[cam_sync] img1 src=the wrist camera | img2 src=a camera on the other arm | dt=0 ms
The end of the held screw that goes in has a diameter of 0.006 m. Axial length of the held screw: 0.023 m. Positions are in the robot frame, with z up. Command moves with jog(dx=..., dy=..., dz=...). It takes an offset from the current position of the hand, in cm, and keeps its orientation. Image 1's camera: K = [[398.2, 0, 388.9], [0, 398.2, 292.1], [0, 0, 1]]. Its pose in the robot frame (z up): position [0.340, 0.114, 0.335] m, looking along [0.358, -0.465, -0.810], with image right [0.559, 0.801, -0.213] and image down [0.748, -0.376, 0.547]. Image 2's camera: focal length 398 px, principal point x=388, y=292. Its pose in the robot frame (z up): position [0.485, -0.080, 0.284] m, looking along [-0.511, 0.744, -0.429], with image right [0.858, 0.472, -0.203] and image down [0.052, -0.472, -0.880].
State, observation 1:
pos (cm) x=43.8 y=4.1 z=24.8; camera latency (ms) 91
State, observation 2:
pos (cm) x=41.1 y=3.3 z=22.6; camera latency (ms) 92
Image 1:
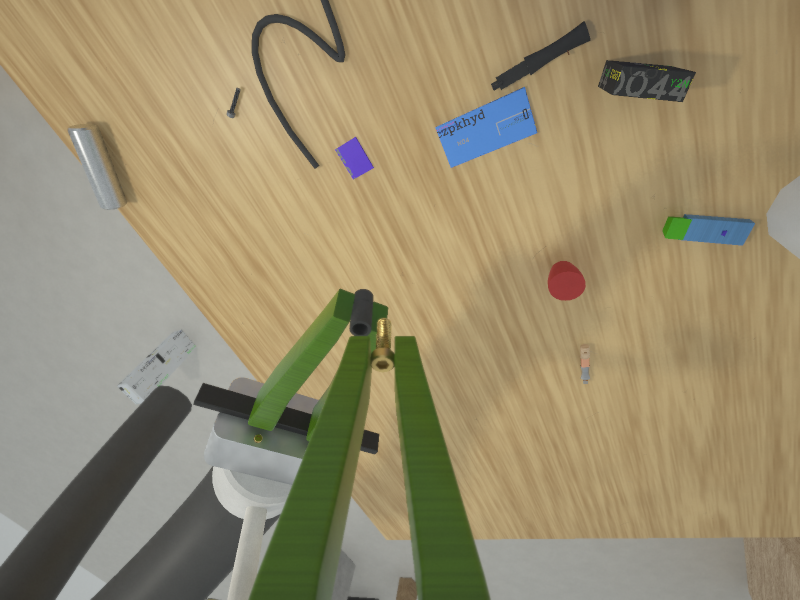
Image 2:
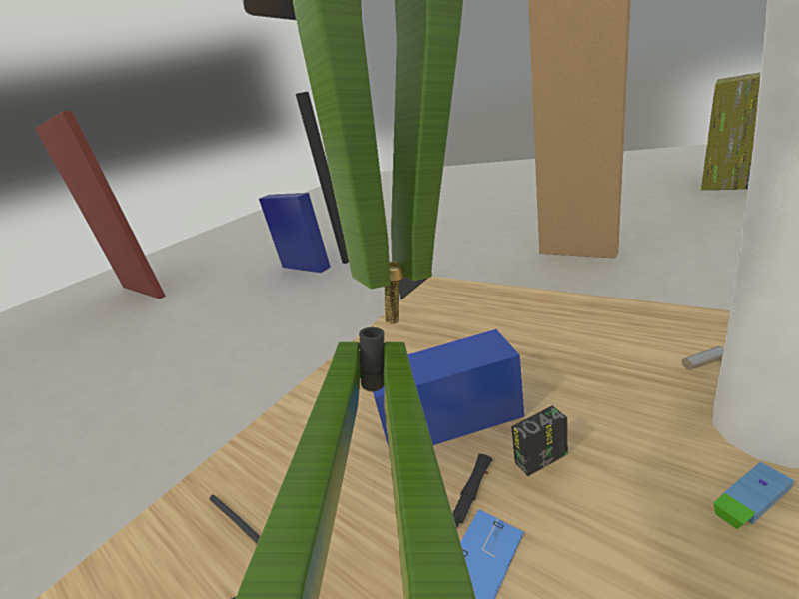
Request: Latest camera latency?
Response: 92 ms

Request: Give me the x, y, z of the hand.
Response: x=41.1 y=3.3 z=22.6

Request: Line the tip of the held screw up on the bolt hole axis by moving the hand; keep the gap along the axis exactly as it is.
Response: jog(dx=-0.2, dy=-1.1, dz=0.2)

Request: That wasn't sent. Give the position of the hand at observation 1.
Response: x=43.8 y=4.1 z=24.8

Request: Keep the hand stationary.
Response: jog(dx=0.0, dy=0.0, dz=0.0)
